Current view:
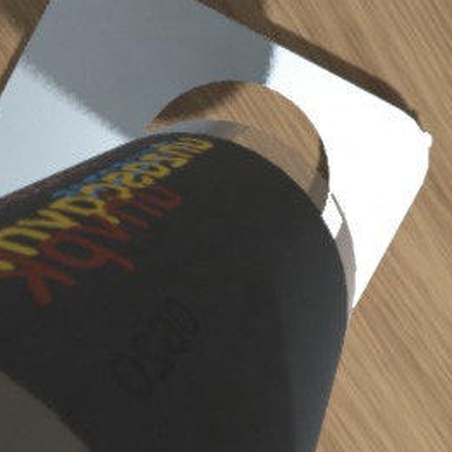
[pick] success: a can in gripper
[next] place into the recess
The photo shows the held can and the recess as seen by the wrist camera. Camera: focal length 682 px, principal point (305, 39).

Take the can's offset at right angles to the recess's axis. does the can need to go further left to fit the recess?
yes
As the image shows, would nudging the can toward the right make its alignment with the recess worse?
Yes
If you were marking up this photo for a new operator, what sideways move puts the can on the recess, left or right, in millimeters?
Left, 4 mm
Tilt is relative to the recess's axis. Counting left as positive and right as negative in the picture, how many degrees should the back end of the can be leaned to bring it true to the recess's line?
-11.8°
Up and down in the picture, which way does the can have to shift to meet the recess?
Down
